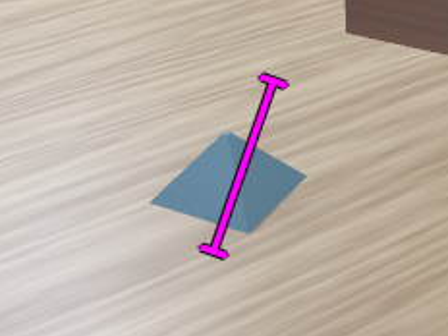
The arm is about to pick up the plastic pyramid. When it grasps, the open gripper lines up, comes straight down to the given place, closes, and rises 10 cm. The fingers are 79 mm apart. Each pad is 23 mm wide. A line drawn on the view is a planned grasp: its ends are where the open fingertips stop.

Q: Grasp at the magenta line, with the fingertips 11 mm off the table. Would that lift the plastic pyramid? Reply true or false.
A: false
